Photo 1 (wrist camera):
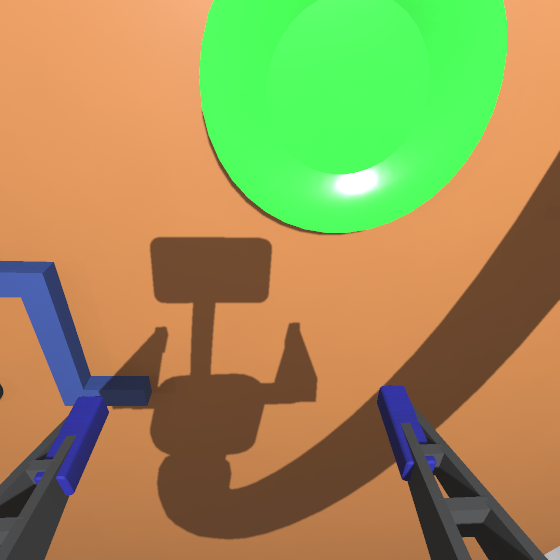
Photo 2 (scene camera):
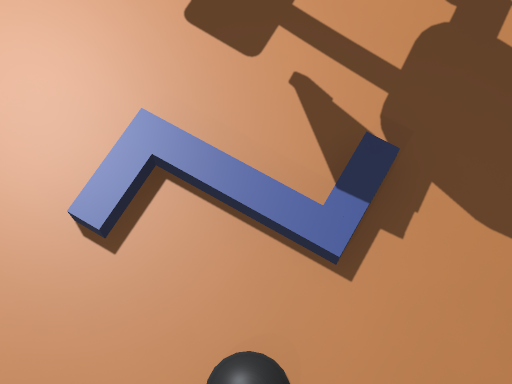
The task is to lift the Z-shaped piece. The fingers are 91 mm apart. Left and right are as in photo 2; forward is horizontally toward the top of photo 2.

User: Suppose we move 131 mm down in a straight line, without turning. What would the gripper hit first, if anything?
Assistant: Nothing
